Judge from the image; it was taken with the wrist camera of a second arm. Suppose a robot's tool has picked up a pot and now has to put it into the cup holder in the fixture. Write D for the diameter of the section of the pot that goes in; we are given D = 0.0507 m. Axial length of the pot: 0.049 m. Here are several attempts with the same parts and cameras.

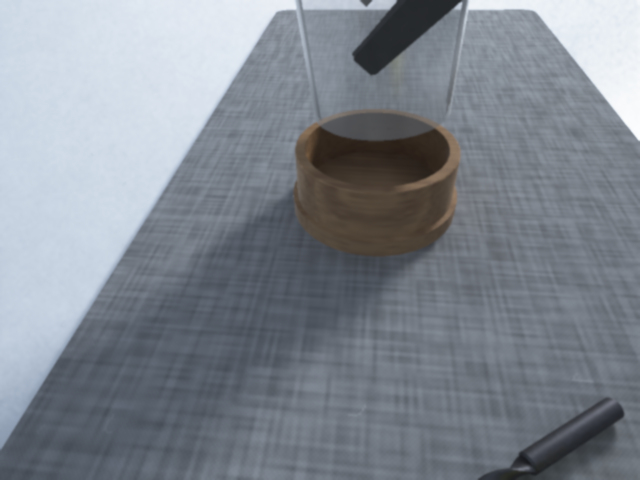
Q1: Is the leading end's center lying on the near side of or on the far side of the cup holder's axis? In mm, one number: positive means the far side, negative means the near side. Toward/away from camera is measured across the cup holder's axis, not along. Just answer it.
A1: 4
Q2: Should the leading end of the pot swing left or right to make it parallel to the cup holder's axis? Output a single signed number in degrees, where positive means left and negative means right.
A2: 4
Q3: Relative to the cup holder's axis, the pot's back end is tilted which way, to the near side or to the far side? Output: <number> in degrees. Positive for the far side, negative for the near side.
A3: 3
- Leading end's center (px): [381, 109]
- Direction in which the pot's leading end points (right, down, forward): [0.09, 0.78, 0.62]

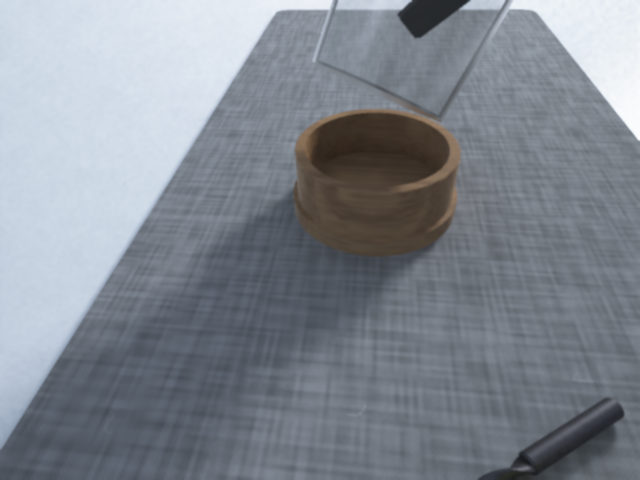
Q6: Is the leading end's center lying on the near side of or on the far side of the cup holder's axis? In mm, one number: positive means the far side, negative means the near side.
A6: -2
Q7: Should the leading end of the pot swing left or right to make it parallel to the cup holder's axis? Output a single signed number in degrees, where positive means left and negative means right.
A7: -22
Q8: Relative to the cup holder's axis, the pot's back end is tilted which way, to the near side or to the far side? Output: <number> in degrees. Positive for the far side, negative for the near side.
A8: 26
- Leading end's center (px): [377, 92]
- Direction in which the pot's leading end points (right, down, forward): [-0.40, 0.87, 0.29]

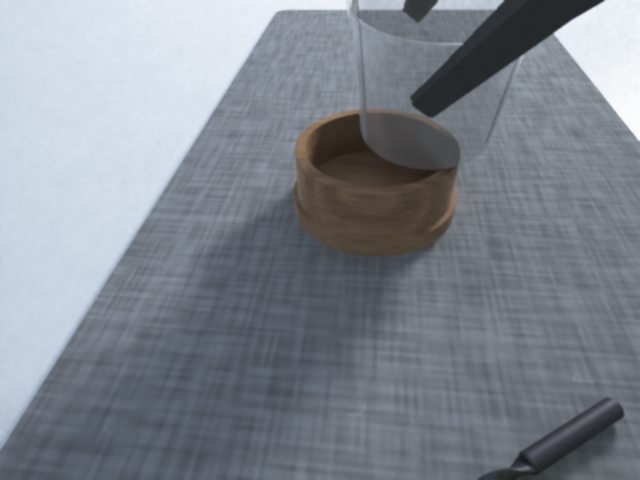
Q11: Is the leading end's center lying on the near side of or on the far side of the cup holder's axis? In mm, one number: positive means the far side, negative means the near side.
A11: 8
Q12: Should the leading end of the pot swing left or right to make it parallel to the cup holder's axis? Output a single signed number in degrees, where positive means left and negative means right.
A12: 0
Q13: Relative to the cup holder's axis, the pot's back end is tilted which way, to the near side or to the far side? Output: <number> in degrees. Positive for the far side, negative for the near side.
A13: -9
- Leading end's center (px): [425, 125]
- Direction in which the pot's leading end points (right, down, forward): [0.06, 0.63, 0.77]

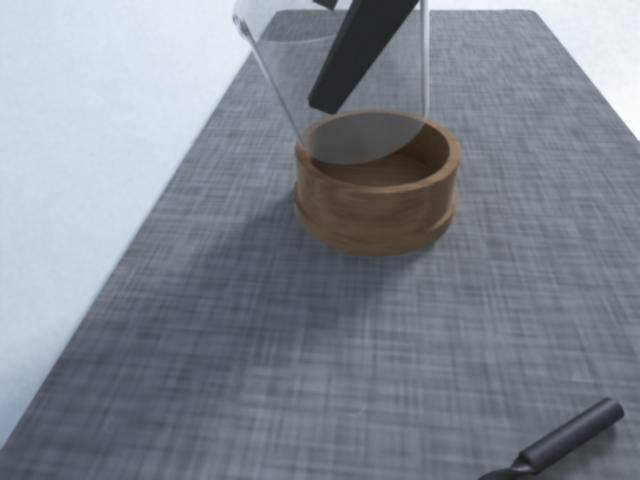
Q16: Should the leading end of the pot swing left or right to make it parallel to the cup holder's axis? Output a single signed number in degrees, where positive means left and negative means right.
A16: 12
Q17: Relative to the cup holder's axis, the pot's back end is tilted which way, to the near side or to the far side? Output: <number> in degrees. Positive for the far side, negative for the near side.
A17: -12
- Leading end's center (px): [359, 115]
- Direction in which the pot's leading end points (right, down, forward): [0.25, 0.58, 0.77]

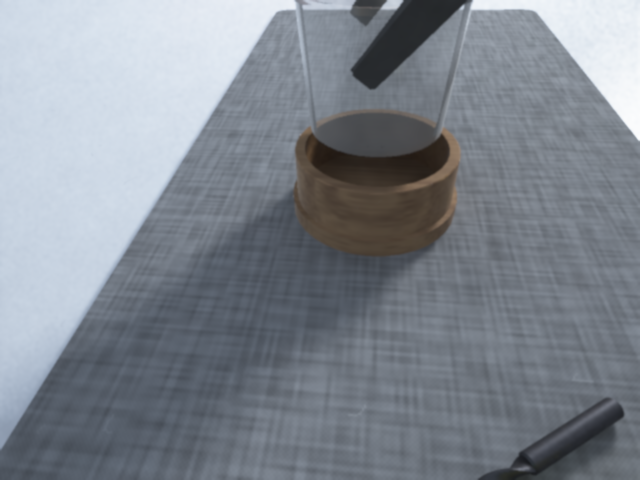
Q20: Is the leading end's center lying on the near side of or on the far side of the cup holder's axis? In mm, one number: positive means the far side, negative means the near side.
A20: 4
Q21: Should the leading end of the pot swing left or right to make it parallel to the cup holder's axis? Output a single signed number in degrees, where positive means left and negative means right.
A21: 0
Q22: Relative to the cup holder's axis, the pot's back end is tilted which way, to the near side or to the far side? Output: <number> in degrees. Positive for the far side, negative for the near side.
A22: 0
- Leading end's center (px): [375, 122]
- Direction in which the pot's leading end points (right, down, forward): [0.03, 0.74, 0.67]

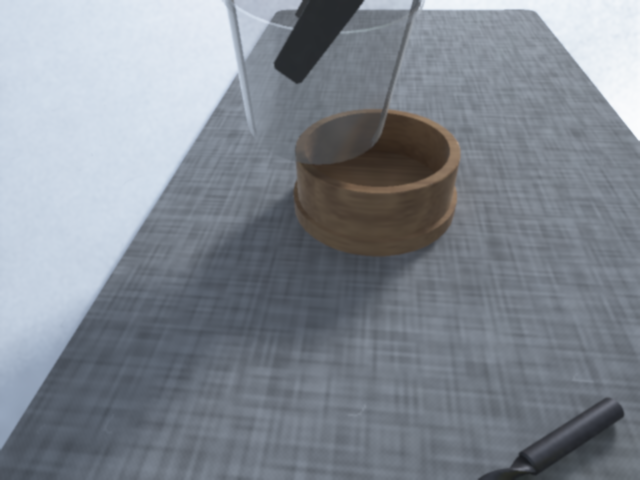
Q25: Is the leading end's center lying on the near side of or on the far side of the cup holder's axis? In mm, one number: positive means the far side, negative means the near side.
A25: -2
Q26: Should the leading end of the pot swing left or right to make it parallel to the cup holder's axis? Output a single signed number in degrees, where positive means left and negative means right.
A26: -5
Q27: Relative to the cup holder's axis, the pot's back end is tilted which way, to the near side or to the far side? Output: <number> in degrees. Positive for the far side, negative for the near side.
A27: -11
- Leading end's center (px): [315, 116]
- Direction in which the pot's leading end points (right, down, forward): [-0.05, 0.60, 0.80]

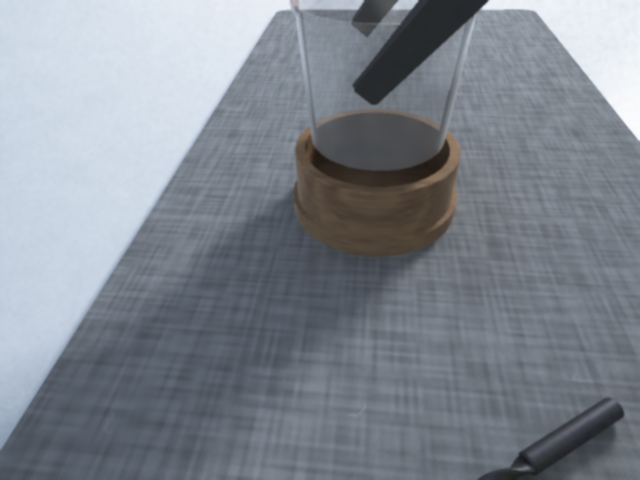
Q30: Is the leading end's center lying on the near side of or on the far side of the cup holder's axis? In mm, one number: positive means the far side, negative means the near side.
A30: 0
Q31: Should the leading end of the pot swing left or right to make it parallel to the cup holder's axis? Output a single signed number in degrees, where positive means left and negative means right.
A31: 0
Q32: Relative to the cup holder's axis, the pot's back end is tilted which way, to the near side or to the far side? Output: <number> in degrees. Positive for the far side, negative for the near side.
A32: 0
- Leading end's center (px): [377, 134]
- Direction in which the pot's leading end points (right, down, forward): [0.03, 0.74, 0.67]

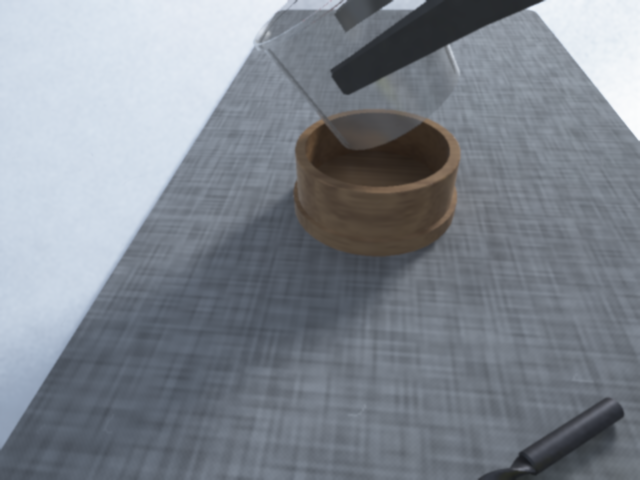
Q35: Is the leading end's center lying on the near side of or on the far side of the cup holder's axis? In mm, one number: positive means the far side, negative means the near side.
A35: 8
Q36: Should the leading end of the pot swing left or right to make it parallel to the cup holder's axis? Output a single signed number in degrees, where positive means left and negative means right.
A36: 33
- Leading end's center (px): [395, 104]
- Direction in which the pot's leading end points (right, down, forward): [0.56, 0.64, 0.52]
